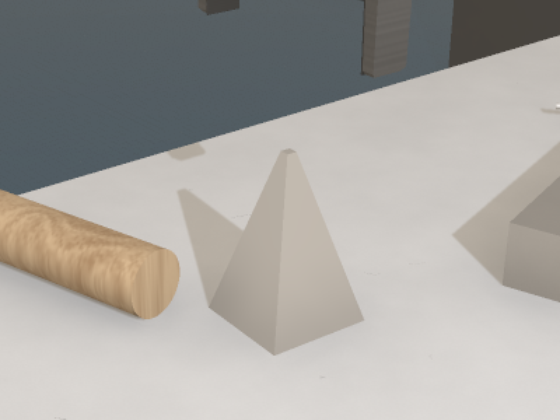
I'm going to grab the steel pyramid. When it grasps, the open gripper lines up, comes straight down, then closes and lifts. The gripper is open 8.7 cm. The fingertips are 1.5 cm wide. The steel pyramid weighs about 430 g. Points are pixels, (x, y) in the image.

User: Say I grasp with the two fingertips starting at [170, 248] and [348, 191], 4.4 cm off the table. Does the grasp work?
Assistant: Yes
